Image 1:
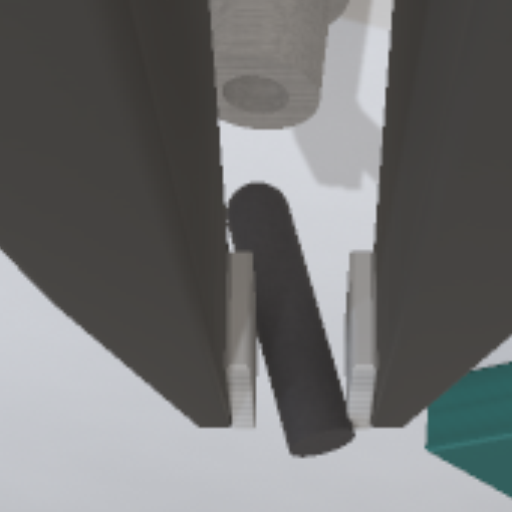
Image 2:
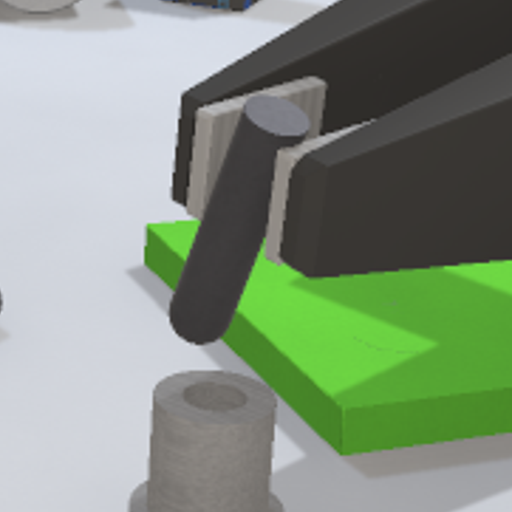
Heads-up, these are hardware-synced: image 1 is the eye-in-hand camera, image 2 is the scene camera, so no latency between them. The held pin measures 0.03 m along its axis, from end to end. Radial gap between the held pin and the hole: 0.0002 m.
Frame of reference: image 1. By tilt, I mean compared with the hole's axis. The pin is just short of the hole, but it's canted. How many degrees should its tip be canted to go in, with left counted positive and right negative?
-20°
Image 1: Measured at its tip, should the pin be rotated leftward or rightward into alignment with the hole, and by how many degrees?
Rightward, 20°
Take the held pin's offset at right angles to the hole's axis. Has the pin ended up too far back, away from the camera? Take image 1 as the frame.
Yes
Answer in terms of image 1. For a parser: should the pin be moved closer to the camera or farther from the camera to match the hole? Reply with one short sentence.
It should be moved closer to the camera.
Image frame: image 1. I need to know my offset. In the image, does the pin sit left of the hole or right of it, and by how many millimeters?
Right of it, 1 mm
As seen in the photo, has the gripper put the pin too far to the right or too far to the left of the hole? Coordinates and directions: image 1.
It has put it too far to the right.
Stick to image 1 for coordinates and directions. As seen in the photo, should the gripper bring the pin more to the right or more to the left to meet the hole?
It should bring it more to the left.
